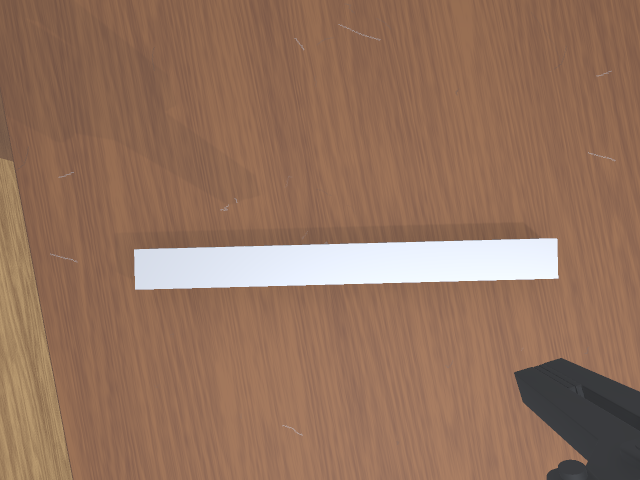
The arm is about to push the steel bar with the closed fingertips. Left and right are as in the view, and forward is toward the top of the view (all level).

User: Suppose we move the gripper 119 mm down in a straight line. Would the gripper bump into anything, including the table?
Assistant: Yes
